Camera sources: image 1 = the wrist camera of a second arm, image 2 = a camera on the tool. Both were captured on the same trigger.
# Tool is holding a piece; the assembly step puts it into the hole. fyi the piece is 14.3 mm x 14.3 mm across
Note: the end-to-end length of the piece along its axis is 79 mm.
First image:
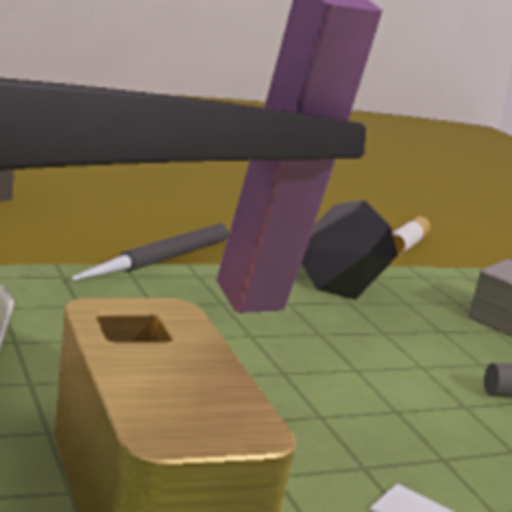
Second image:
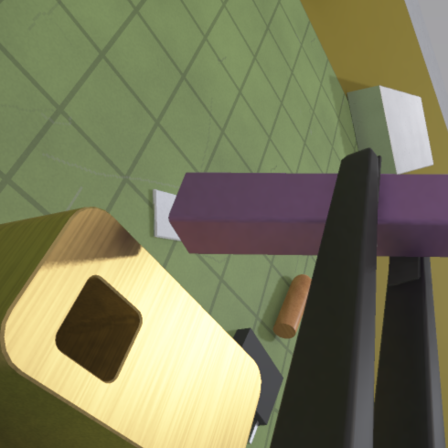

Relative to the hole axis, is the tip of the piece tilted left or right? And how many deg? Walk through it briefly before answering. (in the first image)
Tip at (250, 293)
50 mm back along its center line: (304, 117)
If it were straight, that would be at (281, 97)
The difference has a component of 21.6 px right
At about 4.38 px/mm, that's 21.6 / 4.38 = 4.9 mm
Its tail end leans asin(4.9 / 50) = 6° that way, so its tip points left
Answer: Left, 6°
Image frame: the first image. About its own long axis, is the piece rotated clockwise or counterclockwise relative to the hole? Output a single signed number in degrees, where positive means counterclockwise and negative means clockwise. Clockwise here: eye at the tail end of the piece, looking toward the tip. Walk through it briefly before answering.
Across its tip, its midline runs from (224, 295) to (275, 292)
Matched to the hole, that would run from (223, 293) to (276, 294)
So it's rolled about 6° counterclockwise
Answer: 6
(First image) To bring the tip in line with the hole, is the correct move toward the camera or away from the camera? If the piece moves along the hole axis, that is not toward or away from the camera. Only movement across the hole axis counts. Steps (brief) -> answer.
The first image: tip at (250, 293), hole at (133, 327)
The second image: tip at (188, 213), hole at (103, 328)
Let g be the gap along the axis, d the offset away from the first image's camera, and s the offset to the right in the first image
s ≈ 27.4 mm
In the first image it looks 11.8 mm out along the axis: 0.91 g + 0.41 d - 0.03 s = 11.8
In the second image it looks -23.7 mm across the axis (down is positive): -0.86 d - 0.51 s = -23.7
Solving: g = 8.8 mm, d = 11.3 mm
Answer: Toward
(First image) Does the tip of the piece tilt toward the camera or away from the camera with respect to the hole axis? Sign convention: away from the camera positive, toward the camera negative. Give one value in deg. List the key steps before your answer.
If it were straight, the piece would be seen about 69° from end-on
It's seen about 56° from end-on
Its tail end leans 69 - 56 = 13° toward the camera, so its tip points away from the camera
Answer: 13
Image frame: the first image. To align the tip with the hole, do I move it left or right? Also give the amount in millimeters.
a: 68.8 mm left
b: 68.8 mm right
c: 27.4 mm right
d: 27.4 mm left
d
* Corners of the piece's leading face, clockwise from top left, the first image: (214, 277), (263, 275), (287, 310), (235, 313)
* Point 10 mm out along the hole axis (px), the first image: (138, 289)
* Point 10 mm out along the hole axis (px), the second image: (145, 322)
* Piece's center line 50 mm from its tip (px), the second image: (403, 215)
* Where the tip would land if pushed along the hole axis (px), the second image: (156, 219)
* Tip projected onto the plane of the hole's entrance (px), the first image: (245, 325)
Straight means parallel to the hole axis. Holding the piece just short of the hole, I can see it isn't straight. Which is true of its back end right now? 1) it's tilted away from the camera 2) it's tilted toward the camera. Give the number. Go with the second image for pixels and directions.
1
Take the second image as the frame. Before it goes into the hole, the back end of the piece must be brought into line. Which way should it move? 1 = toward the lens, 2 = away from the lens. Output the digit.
1
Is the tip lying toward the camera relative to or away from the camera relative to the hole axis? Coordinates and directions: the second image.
Away
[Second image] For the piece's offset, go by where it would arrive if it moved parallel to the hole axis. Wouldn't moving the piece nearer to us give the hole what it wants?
Yes
